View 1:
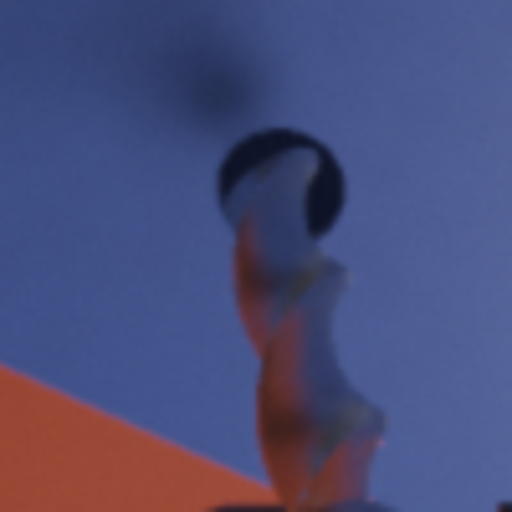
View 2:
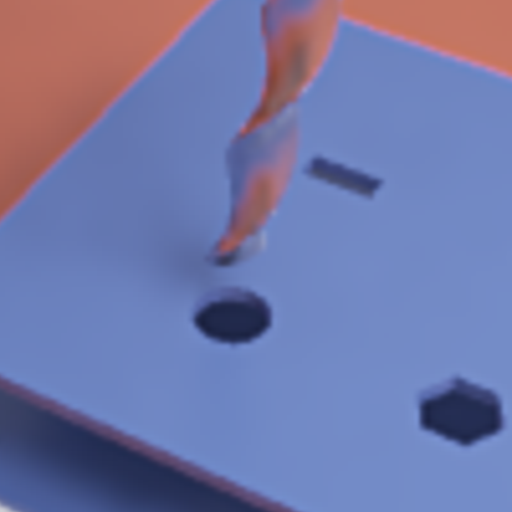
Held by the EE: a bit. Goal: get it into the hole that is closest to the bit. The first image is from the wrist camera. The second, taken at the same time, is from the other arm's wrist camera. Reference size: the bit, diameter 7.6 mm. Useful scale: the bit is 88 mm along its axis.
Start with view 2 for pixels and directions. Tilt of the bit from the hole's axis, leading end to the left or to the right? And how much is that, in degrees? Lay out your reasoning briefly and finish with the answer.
Leading end at (234, 251)
30 mm back along its center line: (291, 47)
If it were straight, that would be at (251, 26)
The difference has a component of 41.0 px to the right
At about 10.19 px/mm, that's 41.0 / 10.19 = 4.0 mm
Its rear end leans asin(4.0 / 30) = 8° that way, so its leading end points to the left
Answer: Left, 8°
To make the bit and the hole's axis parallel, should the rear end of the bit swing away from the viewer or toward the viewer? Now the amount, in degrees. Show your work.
If it were straight, the bit would be seen about 47° from end-on
It's seen about 43° from end-on
Its rear end leans 47 - 43 = 4° toward the viewer, so its leading end points away from the viewer
Answer: Away, 4°
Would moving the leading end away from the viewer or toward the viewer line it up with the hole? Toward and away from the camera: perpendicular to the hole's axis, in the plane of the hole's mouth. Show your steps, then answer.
View 2: leading end at (234, 251), hole at (232, 315)
View 1: leading end at (272, 183), hole at (280, 190)
Let g be the gap along the axis, d the offset away from view 2's camera, and s the offset to the right in view 2
s ≈ -0.2 mm
In view 2 it looks 7.1 mm out along the axis: 0.71 g + 0.7 d = 7.1
In view 1 it looks -0.4 mm out along the axis: 0.33 g - 0.93 d - 0.14 s = -0.4
Solving: g = 7.1 mm, d = 3.0 mm
Answer: Toward
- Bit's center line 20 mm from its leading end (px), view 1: (298, 313)
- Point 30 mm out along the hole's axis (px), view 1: (256, 352)
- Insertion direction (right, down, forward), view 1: [-0.04, -0.25, 0.97]
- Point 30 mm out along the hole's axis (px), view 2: (248, 103)
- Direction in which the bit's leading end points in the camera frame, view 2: [-0.14, 0.56, 0.82]
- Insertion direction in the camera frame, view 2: [-0.01, 0.64, 0.77]
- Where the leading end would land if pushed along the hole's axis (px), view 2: (231, 297)
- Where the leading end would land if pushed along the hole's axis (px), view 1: (277, 150)
